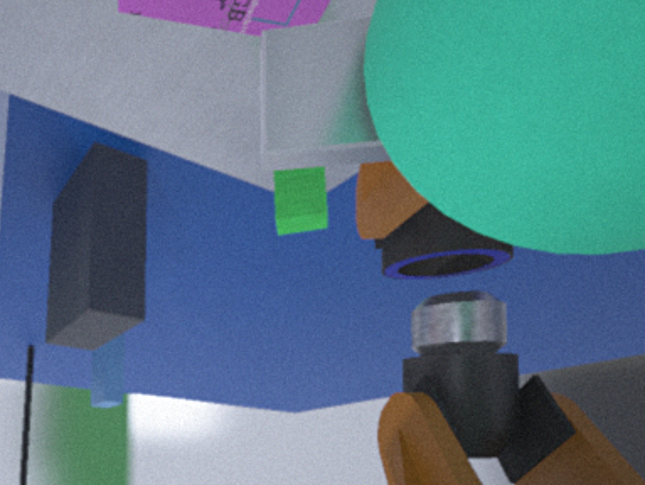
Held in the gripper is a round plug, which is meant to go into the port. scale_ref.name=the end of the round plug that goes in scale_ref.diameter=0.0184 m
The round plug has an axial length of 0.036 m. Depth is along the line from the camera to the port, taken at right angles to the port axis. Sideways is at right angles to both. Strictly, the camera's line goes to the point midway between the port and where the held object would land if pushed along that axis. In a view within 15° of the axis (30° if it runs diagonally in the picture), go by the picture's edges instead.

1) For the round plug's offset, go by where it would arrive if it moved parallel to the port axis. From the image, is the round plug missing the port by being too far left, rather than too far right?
No
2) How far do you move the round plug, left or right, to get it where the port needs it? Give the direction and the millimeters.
2.3 mm left
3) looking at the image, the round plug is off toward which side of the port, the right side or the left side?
the right side
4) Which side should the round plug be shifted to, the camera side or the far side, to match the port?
The camera side, 3.8 mm.
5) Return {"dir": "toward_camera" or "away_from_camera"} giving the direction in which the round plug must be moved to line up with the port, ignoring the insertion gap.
{"dir": "toward_camera"}
